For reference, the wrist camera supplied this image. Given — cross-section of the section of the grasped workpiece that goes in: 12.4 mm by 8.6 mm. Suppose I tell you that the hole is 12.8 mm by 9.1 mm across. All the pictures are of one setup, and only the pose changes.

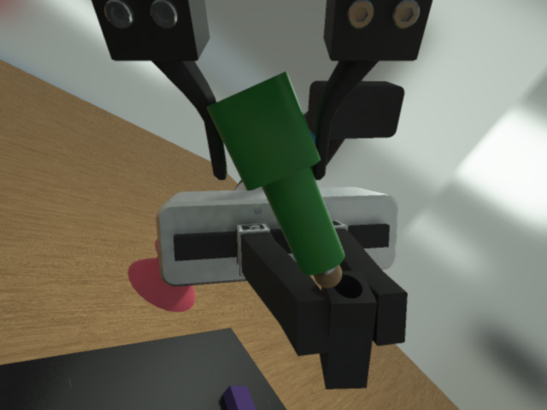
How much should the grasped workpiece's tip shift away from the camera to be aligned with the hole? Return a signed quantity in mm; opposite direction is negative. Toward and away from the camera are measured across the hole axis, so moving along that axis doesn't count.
1.5

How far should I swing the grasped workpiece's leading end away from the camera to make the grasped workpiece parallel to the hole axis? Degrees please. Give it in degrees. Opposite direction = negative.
-6

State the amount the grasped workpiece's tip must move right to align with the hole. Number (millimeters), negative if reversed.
6.0
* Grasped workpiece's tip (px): (328, 275)
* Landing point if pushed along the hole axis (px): (328, 286)

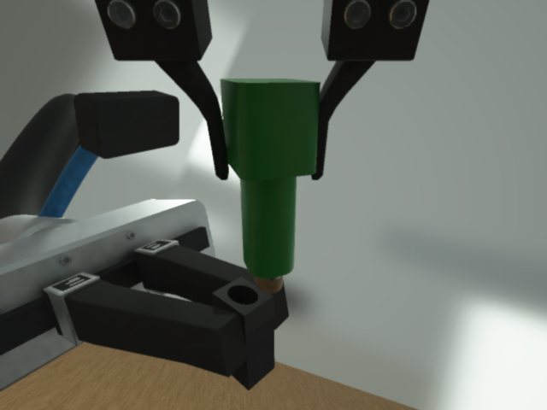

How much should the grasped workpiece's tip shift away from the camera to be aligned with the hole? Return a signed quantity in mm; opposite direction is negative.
8.9

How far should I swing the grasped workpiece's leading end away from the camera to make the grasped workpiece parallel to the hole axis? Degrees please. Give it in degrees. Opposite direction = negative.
-1

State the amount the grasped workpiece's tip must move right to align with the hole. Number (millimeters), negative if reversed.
-8.7
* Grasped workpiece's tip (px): (268, 281)
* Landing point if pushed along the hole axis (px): (268, 309)

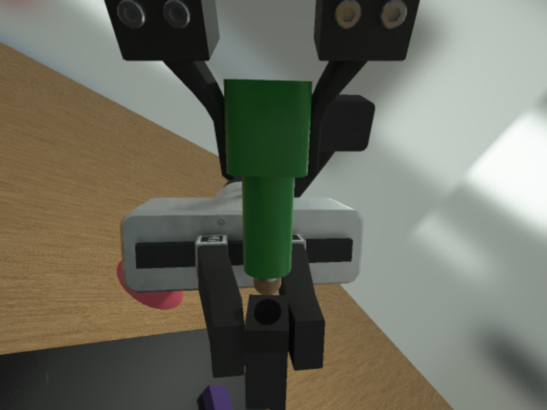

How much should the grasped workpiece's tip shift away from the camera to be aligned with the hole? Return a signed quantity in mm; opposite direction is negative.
0.1

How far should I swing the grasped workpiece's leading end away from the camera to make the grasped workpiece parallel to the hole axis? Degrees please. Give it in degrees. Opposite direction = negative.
0

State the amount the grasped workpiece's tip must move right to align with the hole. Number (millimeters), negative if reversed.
0.1
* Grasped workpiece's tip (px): (267, 283)
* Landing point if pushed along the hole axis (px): (267, 311)

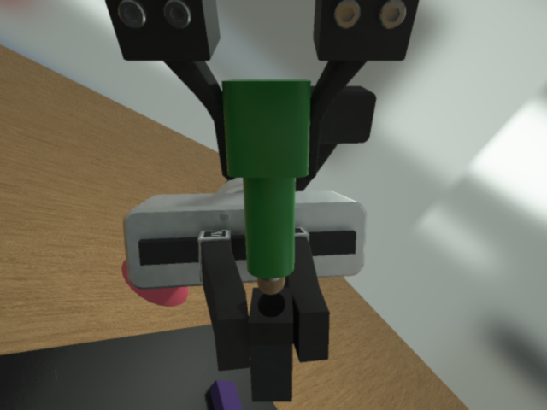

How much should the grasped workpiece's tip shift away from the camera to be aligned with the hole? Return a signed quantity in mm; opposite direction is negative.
0.0

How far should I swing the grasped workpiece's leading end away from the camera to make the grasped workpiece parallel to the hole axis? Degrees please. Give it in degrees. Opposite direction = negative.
0

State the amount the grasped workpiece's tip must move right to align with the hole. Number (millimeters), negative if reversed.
0.0
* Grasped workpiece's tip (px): (271, 282)
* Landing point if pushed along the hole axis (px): (271, 303)

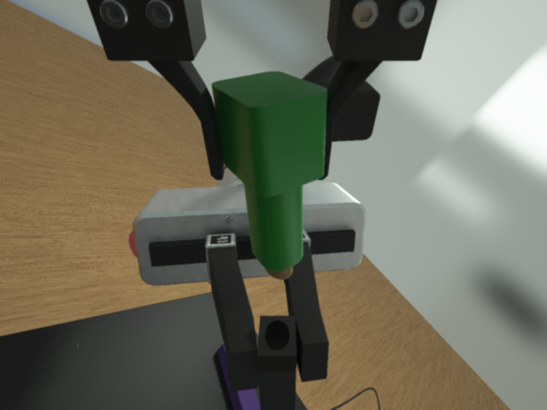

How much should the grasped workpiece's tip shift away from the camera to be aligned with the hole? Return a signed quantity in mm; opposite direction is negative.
-6.0

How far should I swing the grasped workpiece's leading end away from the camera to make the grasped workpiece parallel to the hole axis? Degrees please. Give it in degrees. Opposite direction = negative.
-5

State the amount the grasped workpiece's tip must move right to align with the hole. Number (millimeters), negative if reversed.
-0.5
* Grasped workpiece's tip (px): (277, 267)
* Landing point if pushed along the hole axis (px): (278, 321)

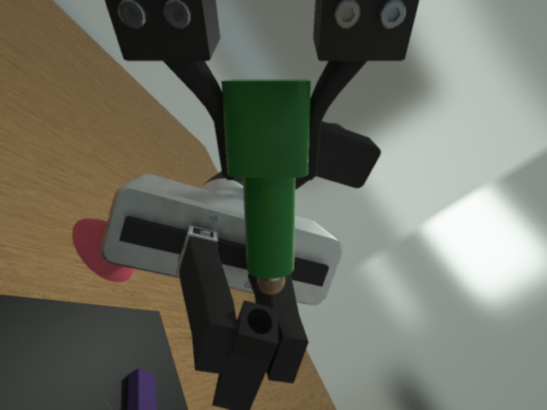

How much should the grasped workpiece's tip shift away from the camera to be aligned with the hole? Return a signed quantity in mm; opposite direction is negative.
5.3

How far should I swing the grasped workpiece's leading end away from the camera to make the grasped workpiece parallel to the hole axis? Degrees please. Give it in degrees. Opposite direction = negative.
-5

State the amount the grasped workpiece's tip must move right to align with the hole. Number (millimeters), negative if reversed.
1.0
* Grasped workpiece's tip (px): (271, 282)
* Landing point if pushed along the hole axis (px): (253, 329)

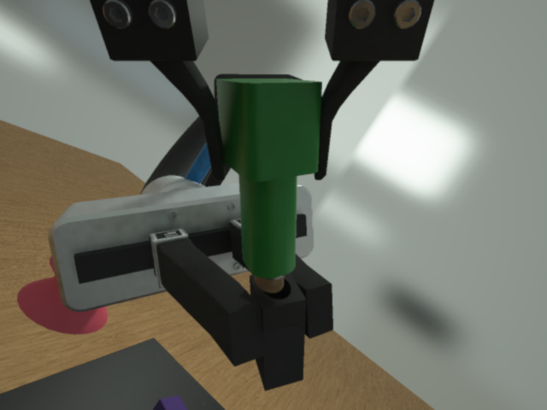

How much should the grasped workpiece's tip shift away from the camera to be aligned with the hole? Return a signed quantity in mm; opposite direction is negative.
-0.2

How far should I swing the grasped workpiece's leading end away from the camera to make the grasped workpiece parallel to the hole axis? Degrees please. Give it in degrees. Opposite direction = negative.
-1

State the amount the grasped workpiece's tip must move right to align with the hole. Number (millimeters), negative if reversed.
2.3
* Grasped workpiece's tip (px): (268, 281)
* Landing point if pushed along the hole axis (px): (268, 286)

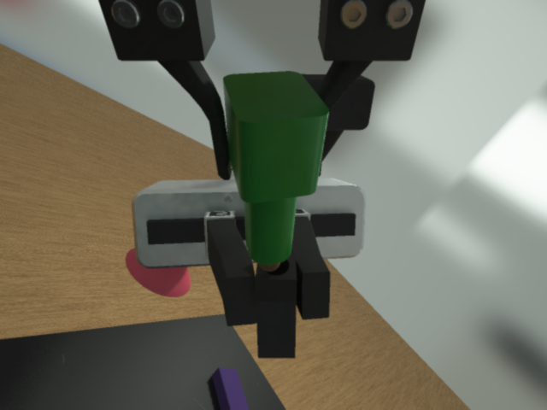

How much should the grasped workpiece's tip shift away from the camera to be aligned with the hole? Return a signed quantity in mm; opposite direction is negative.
-1.2

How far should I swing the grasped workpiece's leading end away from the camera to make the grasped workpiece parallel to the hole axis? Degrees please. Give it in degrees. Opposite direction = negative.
-21

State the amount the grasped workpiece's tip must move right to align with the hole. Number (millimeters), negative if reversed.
3.0
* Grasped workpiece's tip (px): (267, 257)
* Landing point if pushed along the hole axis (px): (267, 263)
